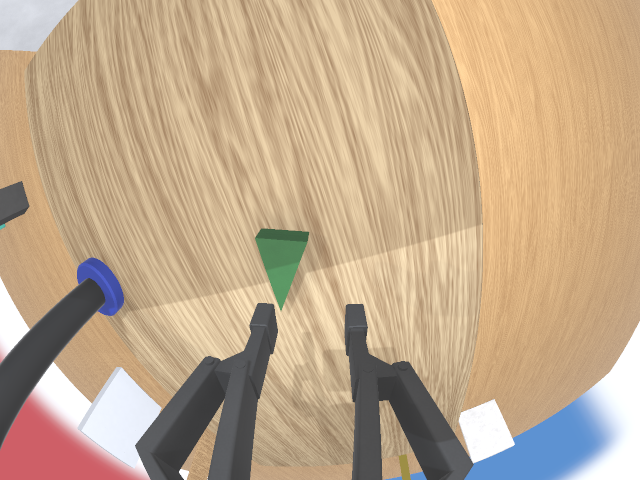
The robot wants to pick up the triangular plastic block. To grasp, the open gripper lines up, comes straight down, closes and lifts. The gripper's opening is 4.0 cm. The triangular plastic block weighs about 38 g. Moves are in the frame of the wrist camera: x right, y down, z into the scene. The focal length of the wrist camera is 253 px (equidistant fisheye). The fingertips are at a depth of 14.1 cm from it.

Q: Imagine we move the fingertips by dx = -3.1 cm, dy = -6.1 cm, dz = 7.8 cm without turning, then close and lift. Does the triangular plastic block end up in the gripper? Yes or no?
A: No

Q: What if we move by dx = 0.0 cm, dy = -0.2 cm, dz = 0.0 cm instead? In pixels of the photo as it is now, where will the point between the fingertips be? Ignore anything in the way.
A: [310, 316]

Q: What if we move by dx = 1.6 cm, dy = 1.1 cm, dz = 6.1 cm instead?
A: [332, 308]

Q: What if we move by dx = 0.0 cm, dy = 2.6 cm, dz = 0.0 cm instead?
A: [310, 359]

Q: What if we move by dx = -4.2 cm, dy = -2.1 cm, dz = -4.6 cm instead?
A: [204, 301]

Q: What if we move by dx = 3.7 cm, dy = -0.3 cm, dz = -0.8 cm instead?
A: [376, 317]

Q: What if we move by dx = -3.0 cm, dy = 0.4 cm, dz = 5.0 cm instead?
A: [274, 304]

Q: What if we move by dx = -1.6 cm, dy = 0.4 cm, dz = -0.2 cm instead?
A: [282, 327]

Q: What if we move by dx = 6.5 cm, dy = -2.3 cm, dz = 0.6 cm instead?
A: [416, 276]
